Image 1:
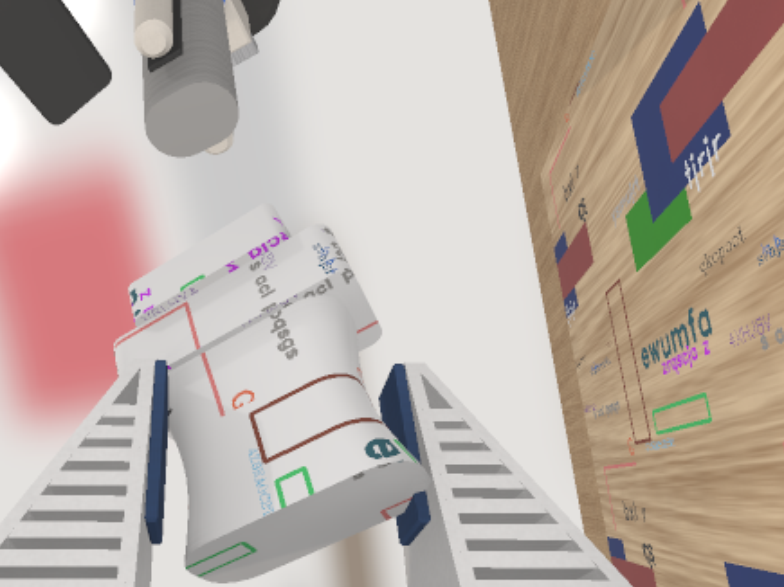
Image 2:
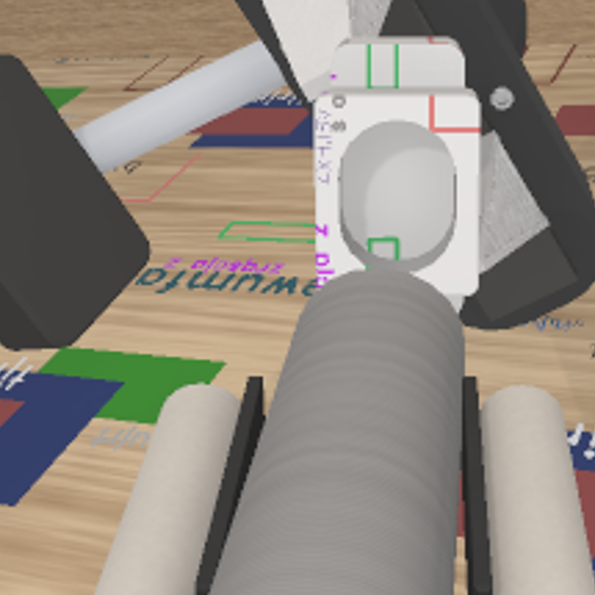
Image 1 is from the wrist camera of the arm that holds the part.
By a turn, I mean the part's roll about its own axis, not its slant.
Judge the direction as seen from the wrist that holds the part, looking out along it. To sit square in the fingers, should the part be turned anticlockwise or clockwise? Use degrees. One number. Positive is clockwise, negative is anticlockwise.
30
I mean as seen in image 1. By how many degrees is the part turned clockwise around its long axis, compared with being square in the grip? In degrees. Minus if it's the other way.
-30
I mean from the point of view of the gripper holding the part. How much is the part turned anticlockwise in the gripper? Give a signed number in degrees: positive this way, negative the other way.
30
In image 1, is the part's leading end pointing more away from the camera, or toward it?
Away
